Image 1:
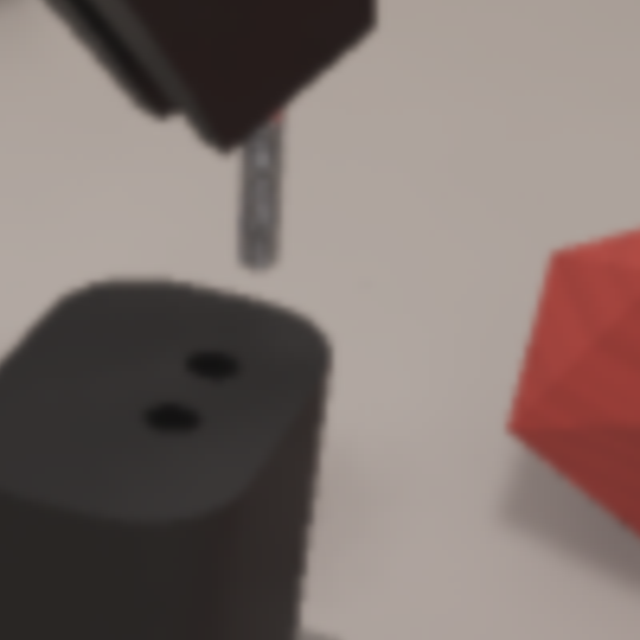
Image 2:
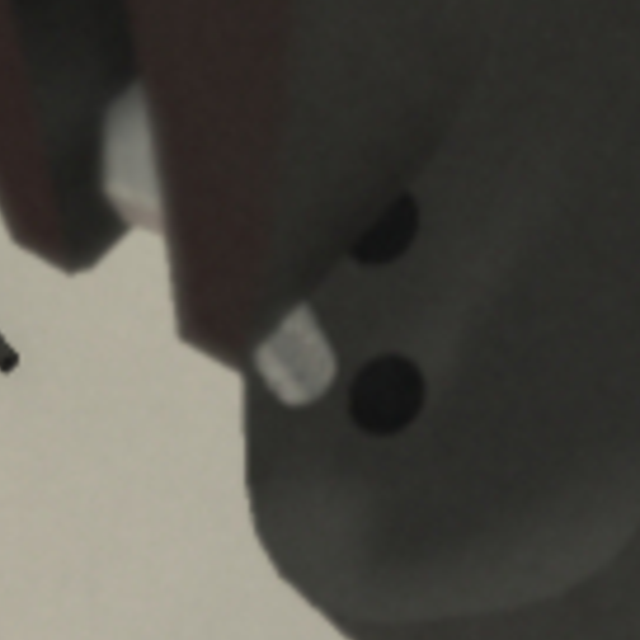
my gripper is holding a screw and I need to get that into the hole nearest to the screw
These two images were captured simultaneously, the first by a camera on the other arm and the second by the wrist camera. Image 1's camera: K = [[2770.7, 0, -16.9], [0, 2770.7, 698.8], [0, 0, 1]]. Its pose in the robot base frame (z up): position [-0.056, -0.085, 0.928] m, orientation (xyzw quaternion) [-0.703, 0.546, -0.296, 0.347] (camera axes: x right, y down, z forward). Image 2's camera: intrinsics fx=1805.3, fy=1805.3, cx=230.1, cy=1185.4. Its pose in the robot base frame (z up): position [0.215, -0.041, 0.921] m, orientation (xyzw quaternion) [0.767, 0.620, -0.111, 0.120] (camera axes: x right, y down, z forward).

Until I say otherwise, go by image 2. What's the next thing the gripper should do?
Swing the screw's top 3° left, pivoting on its tip. Move the screw 2.6 mm right and 2.0 mm up in the image. Then slide it straight in.
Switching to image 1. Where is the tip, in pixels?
(258, 262)
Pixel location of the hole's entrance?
(212, 365)
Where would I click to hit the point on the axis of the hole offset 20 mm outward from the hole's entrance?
(232, 160)
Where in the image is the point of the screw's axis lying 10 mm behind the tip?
(262, 156)
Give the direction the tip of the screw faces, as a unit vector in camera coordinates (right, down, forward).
[0.02, 0.82, 0.57]
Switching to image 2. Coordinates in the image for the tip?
(302, 370)
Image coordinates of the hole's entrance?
(386, 395)
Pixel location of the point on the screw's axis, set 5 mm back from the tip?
(282, 335)
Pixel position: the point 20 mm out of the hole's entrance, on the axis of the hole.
(296, 256)
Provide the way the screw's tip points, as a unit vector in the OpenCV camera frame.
[0.27, -0.04, 0.96]
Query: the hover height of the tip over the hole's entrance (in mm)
10.1
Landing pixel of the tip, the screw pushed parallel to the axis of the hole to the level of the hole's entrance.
(347, 431)
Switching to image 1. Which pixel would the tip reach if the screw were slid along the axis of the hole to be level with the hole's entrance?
(247, 363)
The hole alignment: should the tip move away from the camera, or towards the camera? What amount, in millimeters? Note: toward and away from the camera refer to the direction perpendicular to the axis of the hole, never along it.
1.0 mm towards
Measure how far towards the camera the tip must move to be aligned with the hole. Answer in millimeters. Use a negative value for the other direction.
1.0
